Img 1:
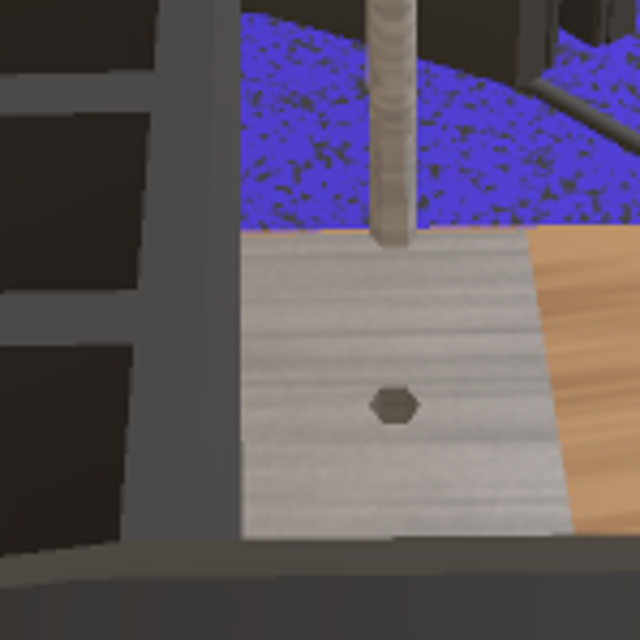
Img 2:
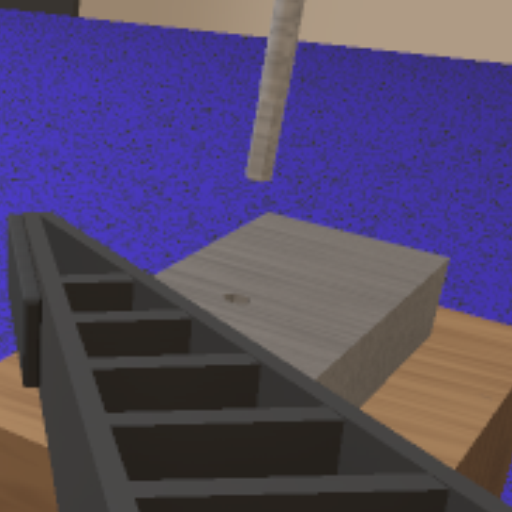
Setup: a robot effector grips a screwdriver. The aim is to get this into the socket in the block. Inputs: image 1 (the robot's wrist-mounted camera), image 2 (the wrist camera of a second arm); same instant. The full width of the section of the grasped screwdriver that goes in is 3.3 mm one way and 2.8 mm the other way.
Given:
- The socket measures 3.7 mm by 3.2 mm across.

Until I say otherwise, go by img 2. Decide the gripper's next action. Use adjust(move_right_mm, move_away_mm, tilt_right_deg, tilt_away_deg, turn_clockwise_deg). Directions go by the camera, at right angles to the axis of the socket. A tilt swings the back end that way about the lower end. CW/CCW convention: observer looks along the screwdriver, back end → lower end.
adjust(0.1, 0.0, 0, 0, 0)

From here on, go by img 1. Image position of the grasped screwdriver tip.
[393, 236]

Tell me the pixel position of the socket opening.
[394, 404]

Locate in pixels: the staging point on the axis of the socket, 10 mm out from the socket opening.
[393, 299]

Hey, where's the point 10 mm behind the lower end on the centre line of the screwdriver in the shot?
[393, 121]

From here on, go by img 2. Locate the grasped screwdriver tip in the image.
[258, 178]

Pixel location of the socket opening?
[237, 298]

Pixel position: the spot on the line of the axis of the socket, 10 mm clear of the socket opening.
[250, 223]

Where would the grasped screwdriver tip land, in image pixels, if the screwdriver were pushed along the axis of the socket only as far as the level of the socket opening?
[236, 298]

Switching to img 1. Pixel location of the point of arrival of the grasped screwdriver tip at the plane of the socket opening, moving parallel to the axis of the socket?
[396, 404]
